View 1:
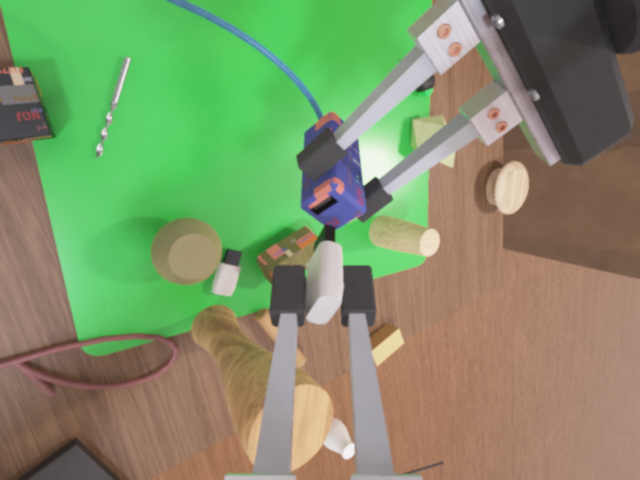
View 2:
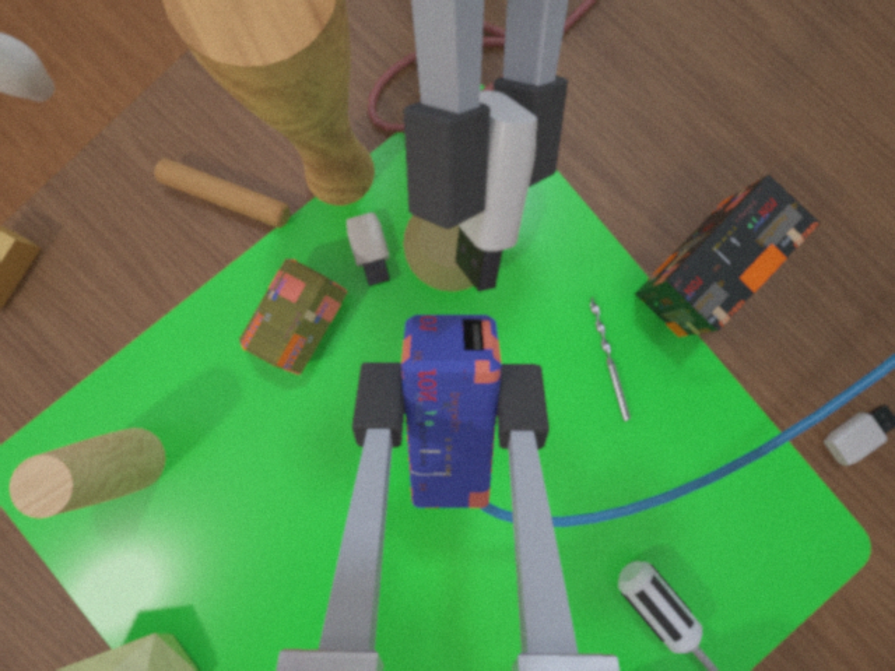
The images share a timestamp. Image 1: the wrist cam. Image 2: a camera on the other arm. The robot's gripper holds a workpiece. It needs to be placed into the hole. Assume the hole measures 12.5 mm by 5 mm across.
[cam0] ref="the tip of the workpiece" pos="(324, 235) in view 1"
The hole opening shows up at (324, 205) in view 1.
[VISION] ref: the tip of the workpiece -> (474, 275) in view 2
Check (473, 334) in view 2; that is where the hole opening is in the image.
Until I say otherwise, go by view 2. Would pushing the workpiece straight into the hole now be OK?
No. Swing the workpiece's back end 5° left and 3° farther from the camera, pivoting on its tip. Turn it 25° clockwise, as seen from its back end. Then slide it straight in.
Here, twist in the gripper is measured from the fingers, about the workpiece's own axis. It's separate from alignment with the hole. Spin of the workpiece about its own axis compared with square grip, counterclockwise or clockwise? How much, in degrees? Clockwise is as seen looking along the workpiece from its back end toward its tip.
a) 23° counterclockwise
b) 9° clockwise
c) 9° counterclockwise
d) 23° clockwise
d
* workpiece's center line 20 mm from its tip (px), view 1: (323, 272)
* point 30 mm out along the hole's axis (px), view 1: (324, 261)
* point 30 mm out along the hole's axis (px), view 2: (477, 221)
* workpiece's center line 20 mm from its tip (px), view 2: (487, 193)
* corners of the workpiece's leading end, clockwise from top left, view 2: (454, 262), (471, 258), (496, 289), (478, 293)
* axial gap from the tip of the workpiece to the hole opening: 16.9 mm
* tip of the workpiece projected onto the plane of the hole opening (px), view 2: (472, 334)
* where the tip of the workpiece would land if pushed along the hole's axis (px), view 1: (324, 205)
